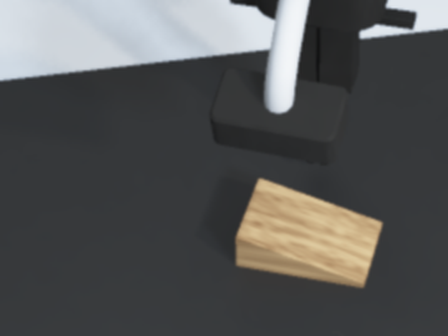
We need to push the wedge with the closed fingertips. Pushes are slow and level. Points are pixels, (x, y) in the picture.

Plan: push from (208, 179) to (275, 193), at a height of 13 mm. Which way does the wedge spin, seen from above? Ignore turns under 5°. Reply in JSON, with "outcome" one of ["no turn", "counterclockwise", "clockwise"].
{"outcome": "clockwise"}
